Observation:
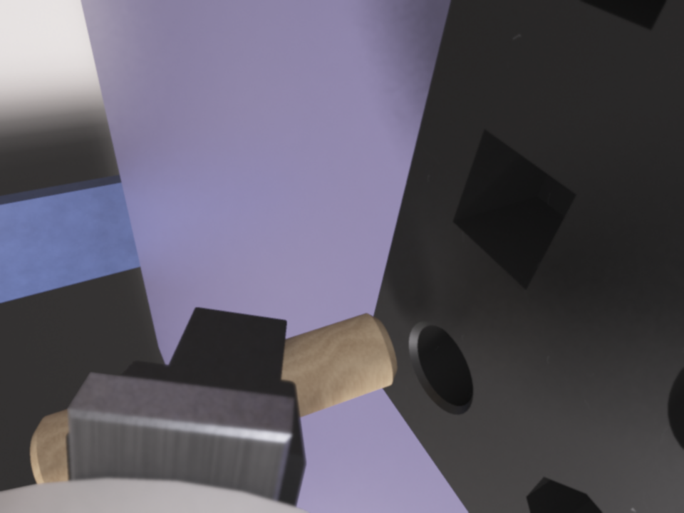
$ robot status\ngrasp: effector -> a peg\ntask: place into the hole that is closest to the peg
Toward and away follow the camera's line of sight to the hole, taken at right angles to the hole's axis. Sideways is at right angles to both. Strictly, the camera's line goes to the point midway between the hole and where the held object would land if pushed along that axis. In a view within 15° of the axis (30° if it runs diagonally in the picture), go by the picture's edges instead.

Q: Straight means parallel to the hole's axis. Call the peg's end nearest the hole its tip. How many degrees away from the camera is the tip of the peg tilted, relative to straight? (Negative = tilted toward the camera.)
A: -13°
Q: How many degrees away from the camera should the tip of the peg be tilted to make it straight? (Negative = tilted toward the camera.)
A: 13°
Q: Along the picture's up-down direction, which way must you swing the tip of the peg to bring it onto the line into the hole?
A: Upward
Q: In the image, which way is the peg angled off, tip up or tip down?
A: Tip down
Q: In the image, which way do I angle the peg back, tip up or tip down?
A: Tip up
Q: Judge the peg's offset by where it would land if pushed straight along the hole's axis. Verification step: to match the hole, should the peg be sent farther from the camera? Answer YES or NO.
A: NO
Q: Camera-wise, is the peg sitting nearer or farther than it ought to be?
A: farther
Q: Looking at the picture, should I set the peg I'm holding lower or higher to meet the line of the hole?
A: lower
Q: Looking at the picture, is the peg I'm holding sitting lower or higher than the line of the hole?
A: higher
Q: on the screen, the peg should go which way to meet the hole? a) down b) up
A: a
